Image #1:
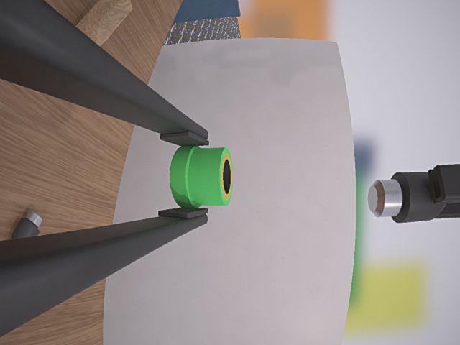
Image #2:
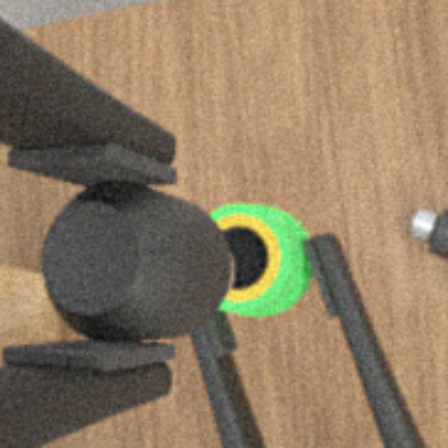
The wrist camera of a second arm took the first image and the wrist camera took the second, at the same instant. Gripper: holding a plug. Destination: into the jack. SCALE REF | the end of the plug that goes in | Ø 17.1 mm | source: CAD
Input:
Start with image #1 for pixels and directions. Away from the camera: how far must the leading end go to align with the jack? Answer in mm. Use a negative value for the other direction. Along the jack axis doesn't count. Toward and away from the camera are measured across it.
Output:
10.4
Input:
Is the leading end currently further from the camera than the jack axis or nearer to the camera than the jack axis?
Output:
Nearer
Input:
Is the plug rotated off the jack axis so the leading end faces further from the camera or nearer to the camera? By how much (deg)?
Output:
Nearer, 1°
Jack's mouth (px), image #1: [227, 176]
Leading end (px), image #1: [372, 198]
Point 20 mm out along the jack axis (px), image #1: [267, 176]
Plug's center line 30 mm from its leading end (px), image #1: [423, 196]
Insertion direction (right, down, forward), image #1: [-0.98, 0.01, 0.22]
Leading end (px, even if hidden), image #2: [194, 272]
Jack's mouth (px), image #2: [238, 257]
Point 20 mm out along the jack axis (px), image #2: [213, 253]
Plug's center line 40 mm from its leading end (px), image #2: [89, 258]
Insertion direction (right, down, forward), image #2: [0.25, 0.04, 0.97]
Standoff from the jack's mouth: 69.5 mm
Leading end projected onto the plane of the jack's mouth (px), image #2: [287, 281]
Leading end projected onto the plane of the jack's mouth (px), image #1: [221, 199]
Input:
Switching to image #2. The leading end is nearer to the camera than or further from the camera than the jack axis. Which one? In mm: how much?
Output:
Nearer, 14.4 mm
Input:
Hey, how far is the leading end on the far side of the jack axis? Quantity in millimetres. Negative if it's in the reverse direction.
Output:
-14.4
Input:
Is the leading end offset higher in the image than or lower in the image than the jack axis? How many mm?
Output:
Lower, 4.4 mm
